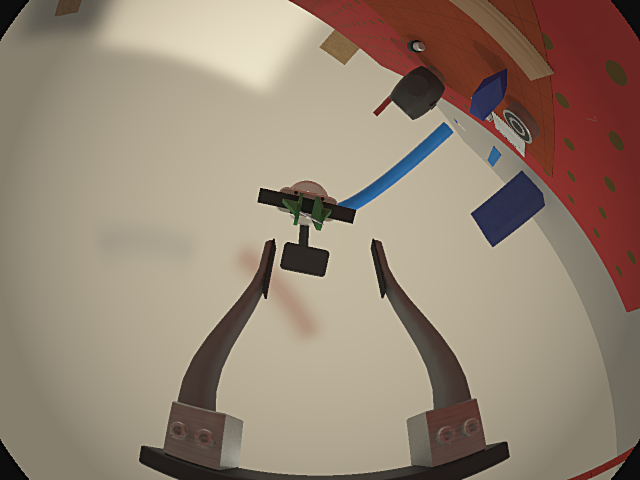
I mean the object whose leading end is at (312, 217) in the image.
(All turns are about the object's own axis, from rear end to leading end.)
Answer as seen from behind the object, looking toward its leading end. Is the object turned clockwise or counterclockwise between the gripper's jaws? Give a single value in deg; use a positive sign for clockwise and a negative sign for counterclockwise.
-16.4
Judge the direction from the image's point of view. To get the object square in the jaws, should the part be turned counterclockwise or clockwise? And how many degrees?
counterclockwise, 16.4°
